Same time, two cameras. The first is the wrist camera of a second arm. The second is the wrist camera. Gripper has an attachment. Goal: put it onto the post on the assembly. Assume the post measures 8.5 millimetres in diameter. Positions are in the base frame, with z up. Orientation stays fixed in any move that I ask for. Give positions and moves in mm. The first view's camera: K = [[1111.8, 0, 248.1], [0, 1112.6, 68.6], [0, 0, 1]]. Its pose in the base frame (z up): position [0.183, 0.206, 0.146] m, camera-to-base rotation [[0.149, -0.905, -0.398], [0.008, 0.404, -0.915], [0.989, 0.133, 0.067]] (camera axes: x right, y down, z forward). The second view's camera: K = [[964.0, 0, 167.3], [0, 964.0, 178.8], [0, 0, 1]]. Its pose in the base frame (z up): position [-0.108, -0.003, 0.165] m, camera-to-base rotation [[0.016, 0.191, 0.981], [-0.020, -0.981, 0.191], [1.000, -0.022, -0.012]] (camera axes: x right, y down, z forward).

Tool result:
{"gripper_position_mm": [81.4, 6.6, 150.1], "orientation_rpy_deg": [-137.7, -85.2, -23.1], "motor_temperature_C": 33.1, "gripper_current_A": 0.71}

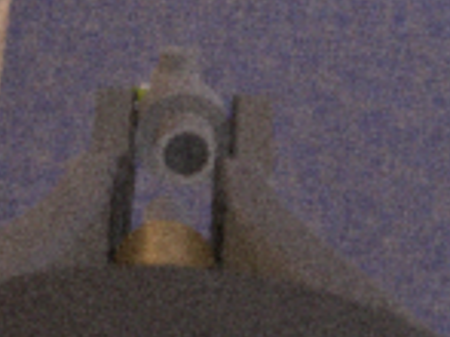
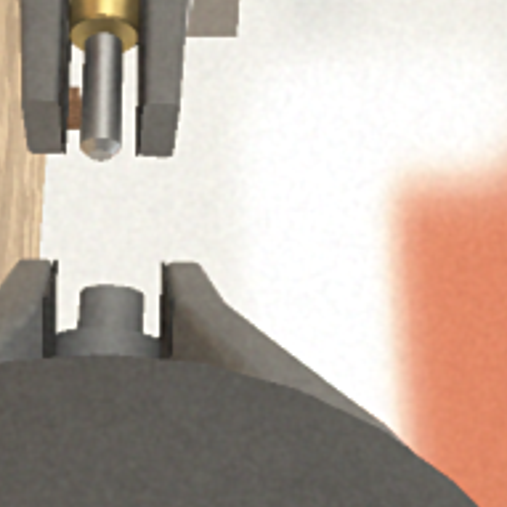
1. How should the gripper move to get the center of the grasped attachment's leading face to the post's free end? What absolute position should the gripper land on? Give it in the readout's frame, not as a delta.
[83.7, 34.2, 147.6]
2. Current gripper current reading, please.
0.71 A
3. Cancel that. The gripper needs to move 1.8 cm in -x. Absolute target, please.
[63.4, 6.6, 150.1]
